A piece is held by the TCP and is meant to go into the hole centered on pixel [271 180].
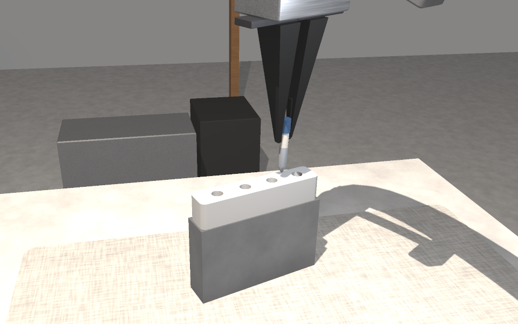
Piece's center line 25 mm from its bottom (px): (283, 149)
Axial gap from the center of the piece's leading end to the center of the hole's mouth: 7 mm
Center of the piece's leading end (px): (281, 172)
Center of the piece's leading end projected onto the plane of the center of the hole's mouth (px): (281, 178)
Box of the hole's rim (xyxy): [266, 177, 277, 182]
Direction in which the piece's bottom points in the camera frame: [-0.06, 0.89, 0.44]
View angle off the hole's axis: 63.7 degrees

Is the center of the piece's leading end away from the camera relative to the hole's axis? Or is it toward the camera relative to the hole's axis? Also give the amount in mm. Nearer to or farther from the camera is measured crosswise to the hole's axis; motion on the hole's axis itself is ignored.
Away, 6 mm

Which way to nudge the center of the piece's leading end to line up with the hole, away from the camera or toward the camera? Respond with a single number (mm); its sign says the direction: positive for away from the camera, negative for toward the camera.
-6

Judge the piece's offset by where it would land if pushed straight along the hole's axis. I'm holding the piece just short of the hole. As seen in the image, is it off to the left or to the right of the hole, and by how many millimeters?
To the right, 9 mm

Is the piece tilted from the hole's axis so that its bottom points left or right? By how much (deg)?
Left, 1.7 degrees

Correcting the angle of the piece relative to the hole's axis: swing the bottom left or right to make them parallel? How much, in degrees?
Right, 1.7 degrees
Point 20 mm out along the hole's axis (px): (272, 161)
